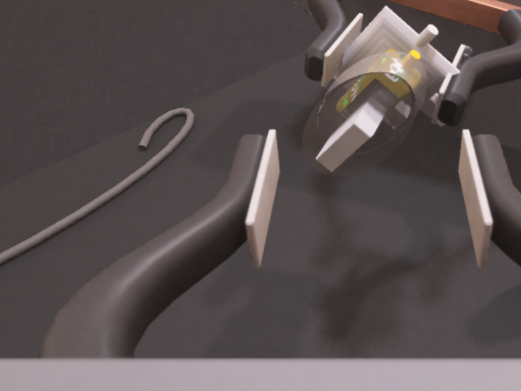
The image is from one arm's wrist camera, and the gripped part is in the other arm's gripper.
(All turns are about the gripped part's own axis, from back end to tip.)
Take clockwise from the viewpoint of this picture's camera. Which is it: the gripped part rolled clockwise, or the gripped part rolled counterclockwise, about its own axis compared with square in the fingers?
clockwise
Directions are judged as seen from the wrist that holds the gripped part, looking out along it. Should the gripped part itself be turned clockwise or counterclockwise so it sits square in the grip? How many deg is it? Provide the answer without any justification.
clockwise, 28°
